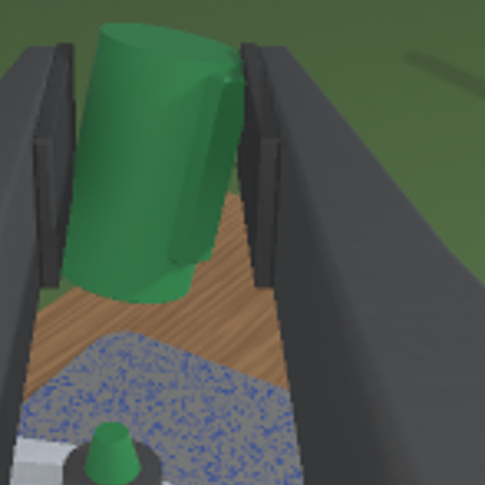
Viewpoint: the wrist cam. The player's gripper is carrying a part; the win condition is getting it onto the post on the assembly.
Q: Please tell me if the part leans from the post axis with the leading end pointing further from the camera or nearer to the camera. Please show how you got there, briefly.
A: If it were straight, the part would be seen about 59° from end-on
It's seen about 67° from end-on
Its back end leans 67 - 59 = 8° further from the camera, so its leading end points nearer to the camera
Answer: nearer

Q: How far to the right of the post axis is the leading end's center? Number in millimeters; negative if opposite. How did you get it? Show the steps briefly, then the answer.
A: Leading end at (122, 273), post at (111, 432)
Gap along the axis ≈ 19.9 mm
Pushed straight on, it lands at (124, 397)
Its miss has a component of 14.0 px to the right
Scale that way ≈ 7.53 px/mm
Offset = 14.0 / 7.53 = 1.9 mm
Answer: 1.9

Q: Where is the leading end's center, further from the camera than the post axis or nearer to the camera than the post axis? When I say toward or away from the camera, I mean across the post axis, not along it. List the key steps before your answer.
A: Leading end at (122, 273), post at (111, 432)
Gap along the axis ≈ 19.9 mm
Pushed straight on, it lands at (124, 397)
Its miss has a component of 33.8 px further from the camera
Scale that way ≈ 4.59 px/mm
Offset = 33.8 / 4.59 = 7.4 mm
Answer: further

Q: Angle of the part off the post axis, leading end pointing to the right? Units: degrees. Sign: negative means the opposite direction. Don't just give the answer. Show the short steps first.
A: Leading end at (122, 273)
30 mm back along its center line: (171, 46)
If it were straight, that would be at (118, 50)
The difference has a component of 54.2 px to the right
At about 8.49 px/mm, that's 54.2 / 8.49 = 6.4 mm
Its back end leans asin(6.4 / 30) = 12° that way, so its leading end points to the left
Answer: -12
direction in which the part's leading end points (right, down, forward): [-0.21, 0.96, 0.21]
